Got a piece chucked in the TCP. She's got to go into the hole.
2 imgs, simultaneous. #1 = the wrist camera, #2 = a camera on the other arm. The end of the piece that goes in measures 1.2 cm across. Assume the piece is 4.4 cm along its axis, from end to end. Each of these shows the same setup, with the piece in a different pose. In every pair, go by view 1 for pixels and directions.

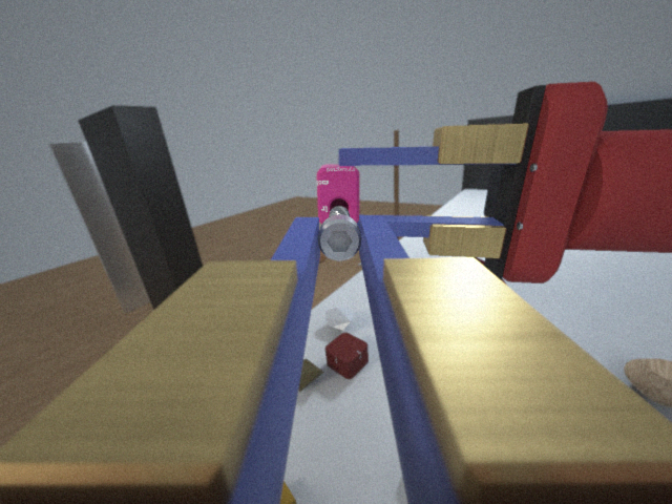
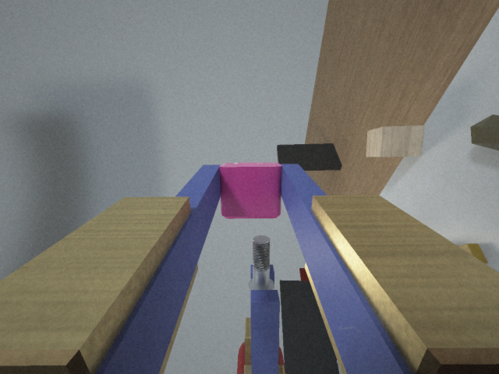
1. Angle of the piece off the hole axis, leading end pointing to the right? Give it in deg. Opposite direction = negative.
0
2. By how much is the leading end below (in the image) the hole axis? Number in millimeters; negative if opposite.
0.0
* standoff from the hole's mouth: 18.8 mm

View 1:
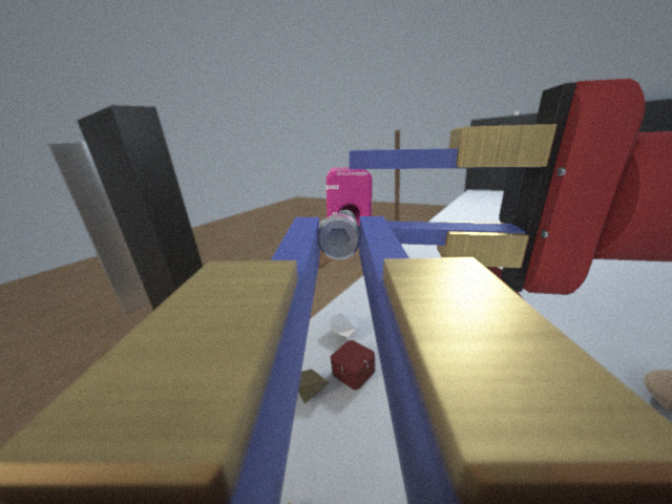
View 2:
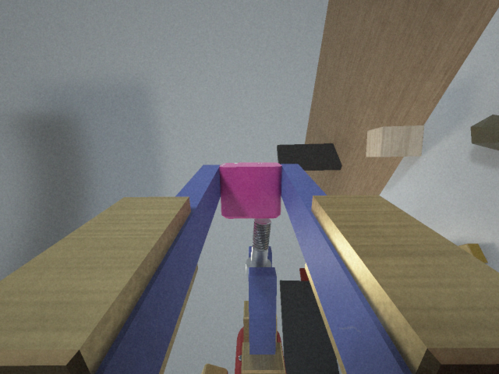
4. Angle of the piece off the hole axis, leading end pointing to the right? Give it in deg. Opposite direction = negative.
5
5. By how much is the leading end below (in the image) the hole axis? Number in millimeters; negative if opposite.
1.1
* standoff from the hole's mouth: 6.3 mm

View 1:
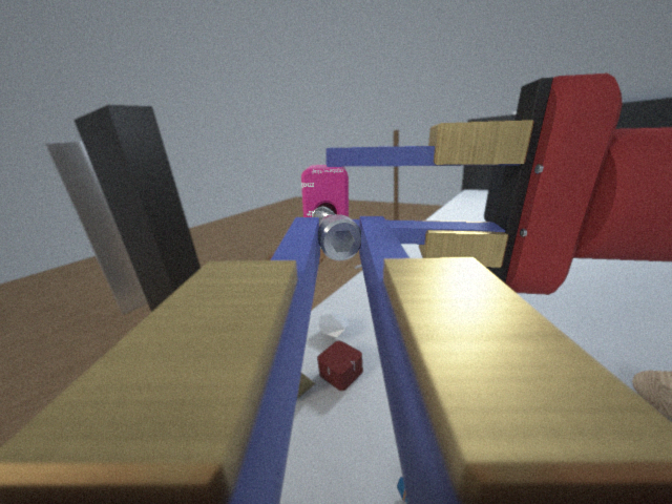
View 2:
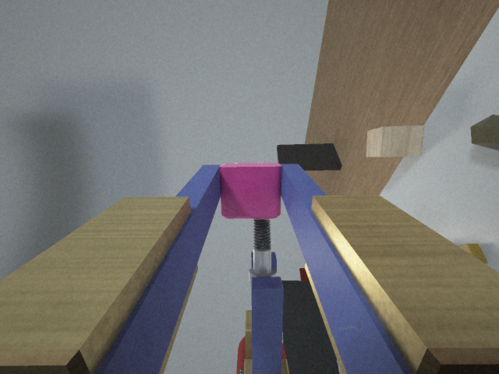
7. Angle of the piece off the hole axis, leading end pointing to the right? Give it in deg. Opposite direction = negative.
-14
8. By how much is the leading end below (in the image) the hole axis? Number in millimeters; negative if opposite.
0.5
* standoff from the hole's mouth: 4.5 mm

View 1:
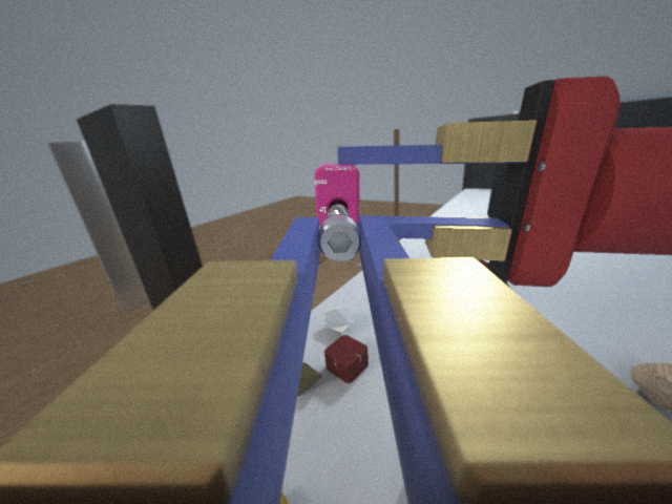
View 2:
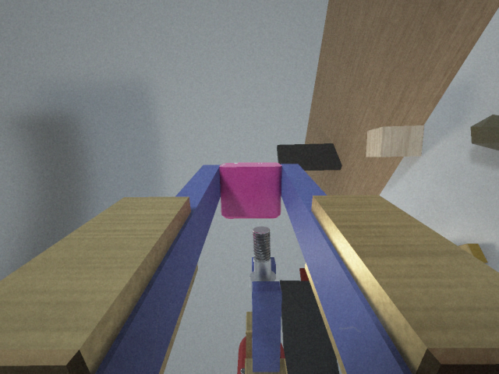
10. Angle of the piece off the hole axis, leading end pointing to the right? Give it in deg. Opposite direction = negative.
-1
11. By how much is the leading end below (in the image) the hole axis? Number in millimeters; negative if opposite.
0.0
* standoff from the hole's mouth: 12.0 mm

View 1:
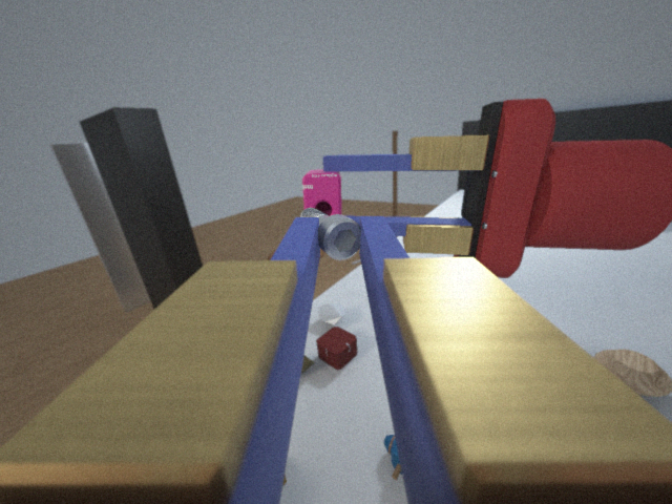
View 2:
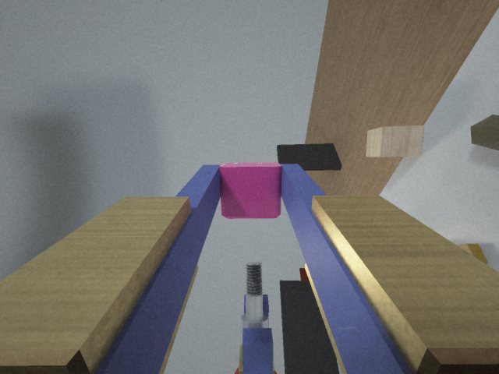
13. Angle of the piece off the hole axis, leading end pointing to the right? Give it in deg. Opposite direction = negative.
-25
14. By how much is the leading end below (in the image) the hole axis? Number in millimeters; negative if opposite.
-5.0
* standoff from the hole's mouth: 40.1 mm

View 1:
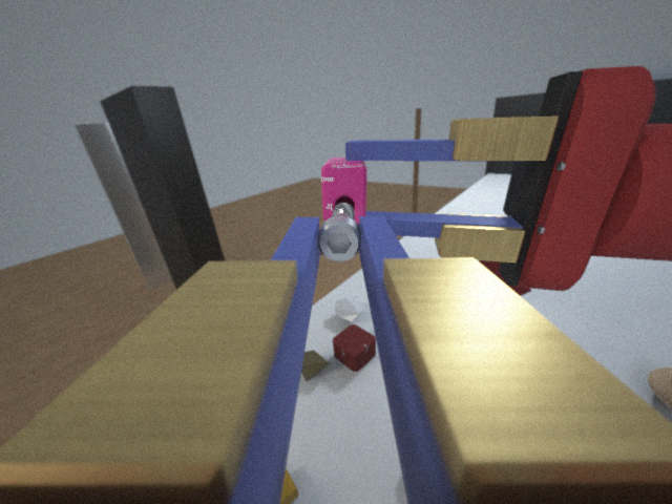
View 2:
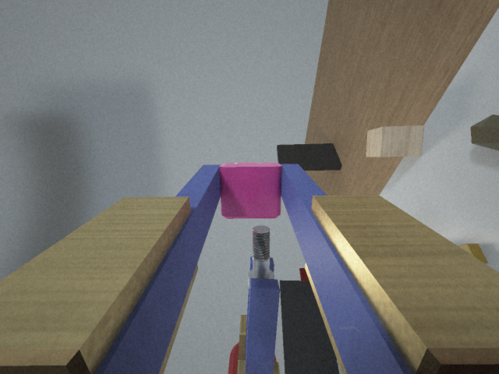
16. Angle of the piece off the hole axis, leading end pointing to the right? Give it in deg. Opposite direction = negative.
0
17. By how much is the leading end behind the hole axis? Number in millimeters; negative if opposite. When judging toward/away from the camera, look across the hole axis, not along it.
-0.1
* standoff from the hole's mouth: 11.3 mm
